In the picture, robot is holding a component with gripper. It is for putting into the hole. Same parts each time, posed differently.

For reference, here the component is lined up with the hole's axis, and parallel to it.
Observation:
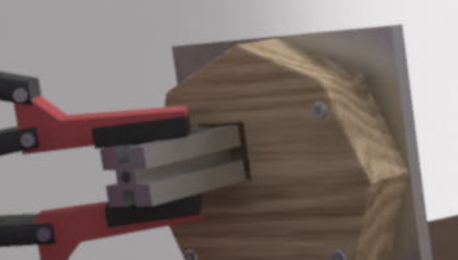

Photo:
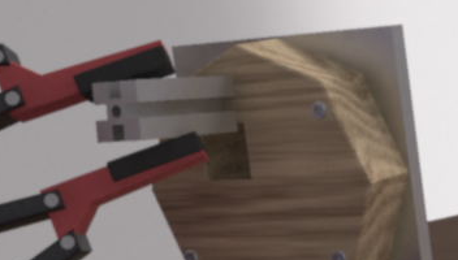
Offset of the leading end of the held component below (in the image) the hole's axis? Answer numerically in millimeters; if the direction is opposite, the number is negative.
-17.6
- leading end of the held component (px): (214, 104)

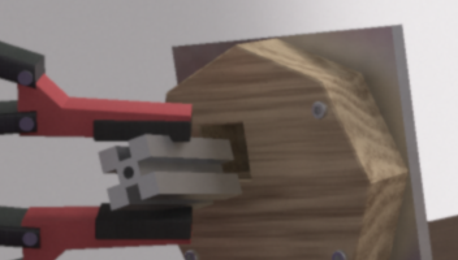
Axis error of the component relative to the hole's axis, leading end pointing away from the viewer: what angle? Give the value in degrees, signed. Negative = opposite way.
9
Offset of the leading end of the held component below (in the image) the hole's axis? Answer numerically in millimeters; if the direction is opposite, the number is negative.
6.6
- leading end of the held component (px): (212, 174)

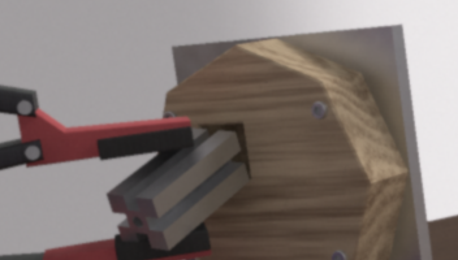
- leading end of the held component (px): (220, 154)

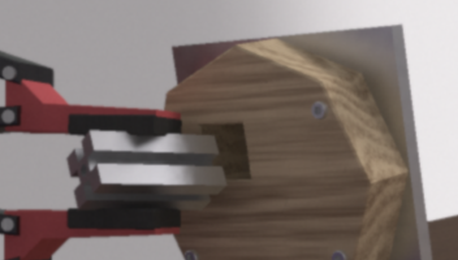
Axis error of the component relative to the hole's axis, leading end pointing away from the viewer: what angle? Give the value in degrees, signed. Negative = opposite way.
-16
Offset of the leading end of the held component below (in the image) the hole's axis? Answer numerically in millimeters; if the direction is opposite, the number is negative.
5.7
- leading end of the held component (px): (207, 173)

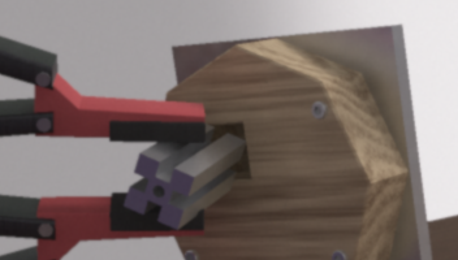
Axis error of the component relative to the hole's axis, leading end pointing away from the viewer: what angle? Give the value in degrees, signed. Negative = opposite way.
17
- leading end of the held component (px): (213, 154)

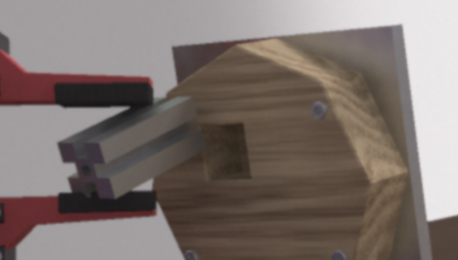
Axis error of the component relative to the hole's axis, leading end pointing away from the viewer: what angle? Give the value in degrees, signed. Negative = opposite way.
-2
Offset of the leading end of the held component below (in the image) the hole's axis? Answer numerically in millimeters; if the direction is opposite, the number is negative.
-14.1
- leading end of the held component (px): (178, 123)

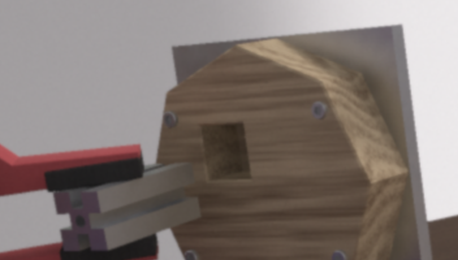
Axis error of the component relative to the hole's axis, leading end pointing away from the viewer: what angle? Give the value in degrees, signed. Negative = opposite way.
1
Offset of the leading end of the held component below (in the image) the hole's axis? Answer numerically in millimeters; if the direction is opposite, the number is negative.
8.7
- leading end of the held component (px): (174, 190)
